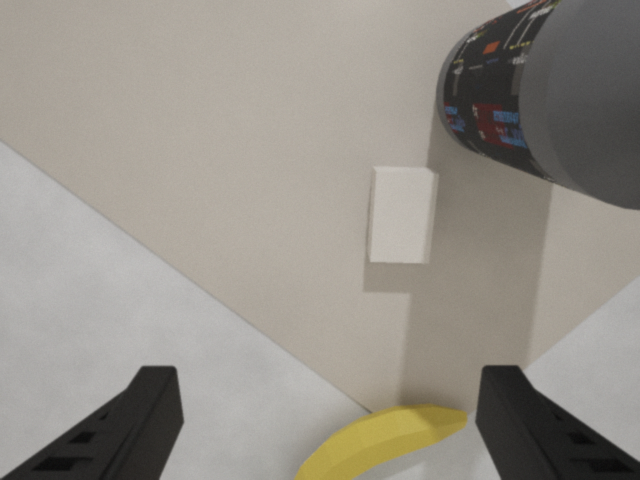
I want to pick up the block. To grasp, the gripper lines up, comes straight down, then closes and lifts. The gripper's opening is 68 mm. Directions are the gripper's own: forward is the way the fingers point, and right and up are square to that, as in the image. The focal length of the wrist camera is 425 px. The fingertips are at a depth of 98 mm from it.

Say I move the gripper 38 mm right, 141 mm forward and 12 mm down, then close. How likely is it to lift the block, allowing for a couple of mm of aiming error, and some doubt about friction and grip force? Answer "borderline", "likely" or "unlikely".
likely

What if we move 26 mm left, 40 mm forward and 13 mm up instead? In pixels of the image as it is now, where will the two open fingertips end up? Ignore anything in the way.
(136, 276) and (355, 275)

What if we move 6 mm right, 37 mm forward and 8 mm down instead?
(239, 338) and (453, 338)
